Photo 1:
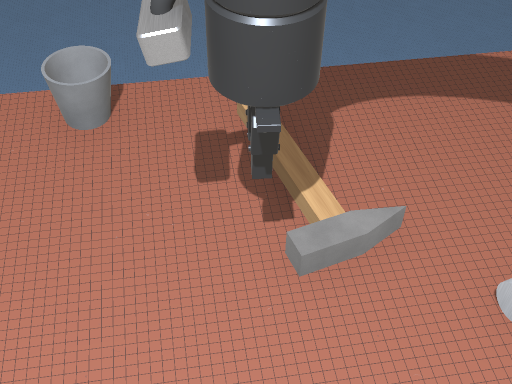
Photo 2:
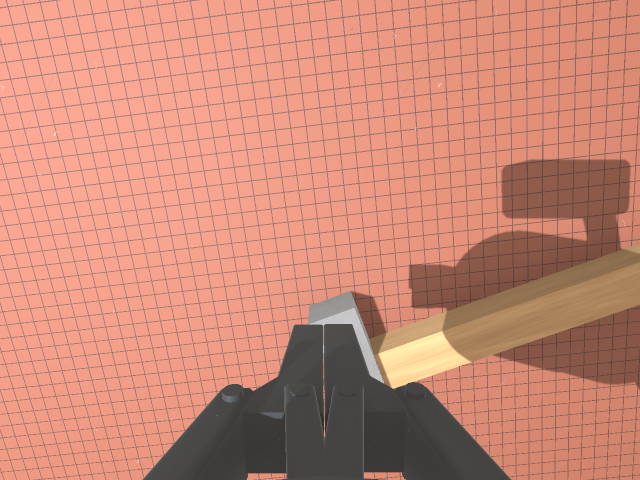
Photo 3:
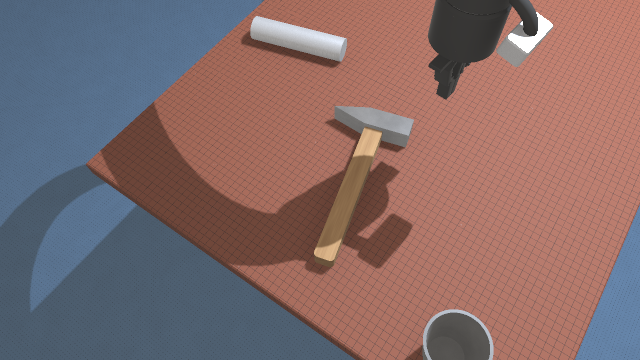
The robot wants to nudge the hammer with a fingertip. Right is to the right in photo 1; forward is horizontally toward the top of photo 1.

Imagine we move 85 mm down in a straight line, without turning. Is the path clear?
Yes
